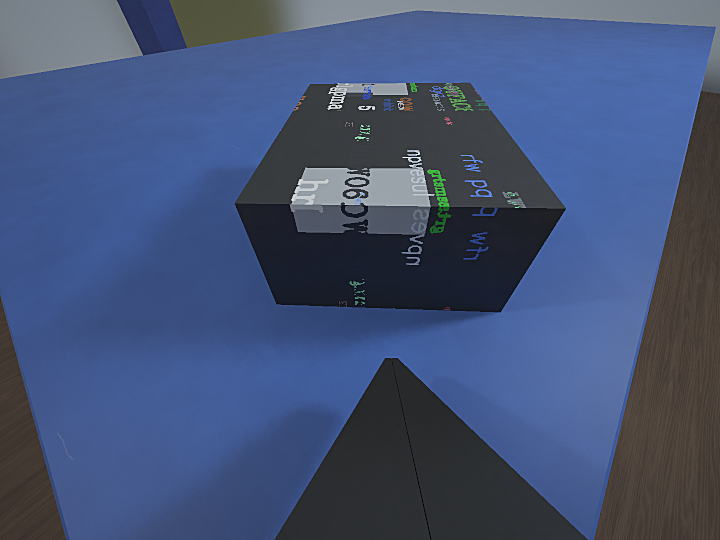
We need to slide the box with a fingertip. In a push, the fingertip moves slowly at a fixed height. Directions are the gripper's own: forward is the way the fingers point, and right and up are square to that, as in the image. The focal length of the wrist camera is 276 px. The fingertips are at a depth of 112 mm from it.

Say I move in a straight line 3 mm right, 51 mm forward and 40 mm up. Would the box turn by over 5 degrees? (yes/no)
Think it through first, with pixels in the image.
The push goes from (390, 372) to (388, 259).
In the image, it goes mostly up.
The center of mass is at (387, 177). Projected to the push's height, it's at (386, 194).
The push's line passes through the center of mass.
Pushing up, through the center of mass, slides it with almost no turn.
Answer: no

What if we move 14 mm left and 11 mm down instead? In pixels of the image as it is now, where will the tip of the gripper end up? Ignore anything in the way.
(358, 397)

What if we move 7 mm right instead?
(408, 372)

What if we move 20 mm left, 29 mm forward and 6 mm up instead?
(346, 331)

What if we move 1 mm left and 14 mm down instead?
(388, 402)

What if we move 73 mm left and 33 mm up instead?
(206, 295)

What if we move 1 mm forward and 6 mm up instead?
(390, 357)
